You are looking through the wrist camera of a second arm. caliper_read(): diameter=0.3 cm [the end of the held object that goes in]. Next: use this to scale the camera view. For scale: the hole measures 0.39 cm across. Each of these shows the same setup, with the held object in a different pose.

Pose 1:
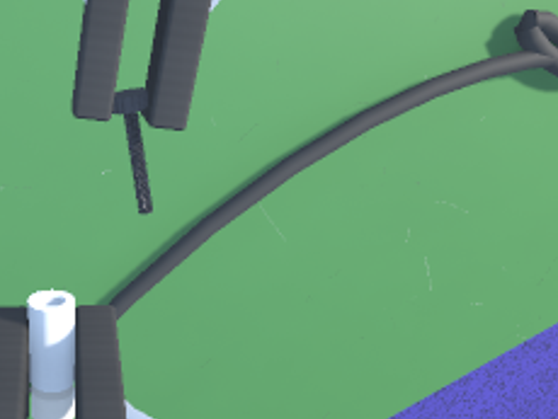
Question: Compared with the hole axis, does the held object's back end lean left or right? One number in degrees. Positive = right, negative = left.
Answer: -11
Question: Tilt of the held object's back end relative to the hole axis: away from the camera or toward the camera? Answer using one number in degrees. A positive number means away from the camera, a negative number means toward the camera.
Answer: -3
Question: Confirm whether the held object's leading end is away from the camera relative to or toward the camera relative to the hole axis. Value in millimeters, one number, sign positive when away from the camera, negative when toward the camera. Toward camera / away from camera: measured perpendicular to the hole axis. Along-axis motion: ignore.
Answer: +28.5

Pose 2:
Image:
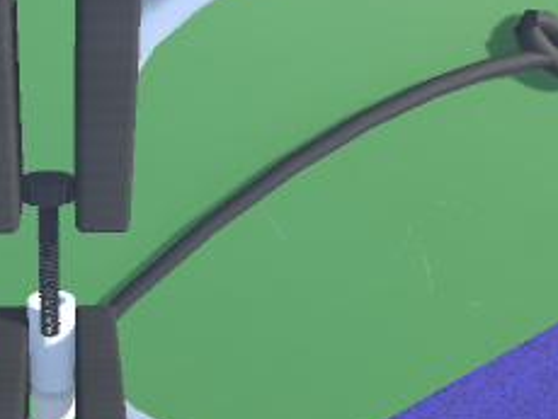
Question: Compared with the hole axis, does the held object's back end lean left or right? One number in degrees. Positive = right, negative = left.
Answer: 0
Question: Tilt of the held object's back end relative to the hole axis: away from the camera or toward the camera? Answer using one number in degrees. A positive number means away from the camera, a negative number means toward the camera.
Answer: 0
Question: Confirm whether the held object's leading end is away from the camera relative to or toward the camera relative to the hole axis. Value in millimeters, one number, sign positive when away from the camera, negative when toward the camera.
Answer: -10.7
